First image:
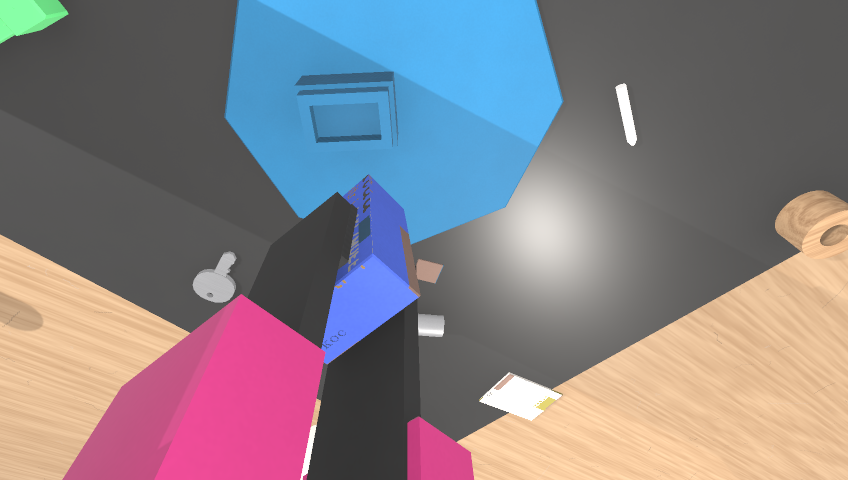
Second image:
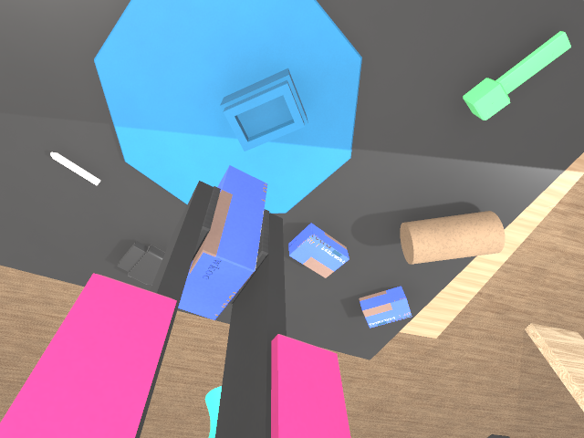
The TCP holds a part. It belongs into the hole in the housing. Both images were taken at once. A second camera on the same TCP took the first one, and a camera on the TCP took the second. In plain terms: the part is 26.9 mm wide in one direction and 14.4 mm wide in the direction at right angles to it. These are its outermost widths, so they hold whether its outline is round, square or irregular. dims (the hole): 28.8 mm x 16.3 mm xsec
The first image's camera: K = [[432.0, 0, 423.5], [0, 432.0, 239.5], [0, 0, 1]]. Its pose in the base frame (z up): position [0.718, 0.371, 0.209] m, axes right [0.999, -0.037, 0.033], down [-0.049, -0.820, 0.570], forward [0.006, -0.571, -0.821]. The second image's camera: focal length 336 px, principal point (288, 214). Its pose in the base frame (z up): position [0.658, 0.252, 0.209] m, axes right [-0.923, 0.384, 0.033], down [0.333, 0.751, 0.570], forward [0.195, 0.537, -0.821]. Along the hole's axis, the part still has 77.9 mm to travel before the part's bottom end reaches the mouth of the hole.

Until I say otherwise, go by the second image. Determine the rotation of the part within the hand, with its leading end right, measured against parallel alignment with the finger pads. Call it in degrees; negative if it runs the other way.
+1
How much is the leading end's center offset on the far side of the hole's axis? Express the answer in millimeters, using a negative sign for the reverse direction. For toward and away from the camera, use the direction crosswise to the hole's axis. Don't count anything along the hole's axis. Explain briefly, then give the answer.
The second image: leading end at (232, 200), hole at (264, 119)
The first image: leading end at (351, 221), hole at (346, 123)
Let g be the gap along the axis, d the offset away from the second image's camera, and s the offset to the right in the second image
s ≈ -9.0 mm
In the second image it looks 29.3 mm out along the axis: 0.33 g + 0.94 d + 0.07 s = 29.3
In the first image it looks 24.9 mm out along the axis: 0.36 g - 0.92 d - 0.13 s = 24.9
Solving: g = 77.6 mm, d = 4.6 mm
Answer: +4.6
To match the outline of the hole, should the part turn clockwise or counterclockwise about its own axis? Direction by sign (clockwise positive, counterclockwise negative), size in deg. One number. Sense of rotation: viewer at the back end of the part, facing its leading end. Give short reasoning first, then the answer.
Across its leading end, its midline runs from (214, 192) to (250, 208)
Matched to the hole, that would run from (223, 185) to (242, 214)
So it's rolled about 37° counterclockwise
Answer: +37
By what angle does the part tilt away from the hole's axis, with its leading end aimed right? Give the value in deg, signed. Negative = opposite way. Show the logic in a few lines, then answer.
Leading end at (232, 200)
30 mm back along its center line: (216, 263)
If it were straight, that would be at (222, 256)
The difference has a component of 5.2 px left
At about 3.48 px/mm, that's 5.2 / 3.48 = 1.5 mm
Its back end leans asin(1.5 / 30) = 3° that way, so its leading end points right
Answer: +3
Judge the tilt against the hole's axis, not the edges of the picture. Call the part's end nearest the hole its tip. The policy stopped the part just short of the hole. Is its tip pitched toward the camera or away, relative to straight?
Its tip is pitched toward the camera.
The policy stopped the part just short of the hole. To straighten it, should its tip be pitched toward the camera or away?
Its tip should be pitched away from the camera.
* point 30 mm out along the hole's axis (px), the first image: (337, 151)
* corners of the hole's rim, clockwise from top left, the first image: (309, 105), (378, 102), (381, 139), (316, 142)
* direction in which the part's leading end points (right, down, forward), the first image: [-0.13, -0.51, 0.85]
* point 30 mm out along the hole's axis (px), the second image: (263, 140)
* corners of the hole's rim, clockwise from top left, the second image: (234, 116), (283, 94), (294, 122), (247, 142)
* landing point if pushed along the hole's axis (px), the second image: (247, 125)
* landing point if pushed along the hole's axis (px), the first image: (370, 124)
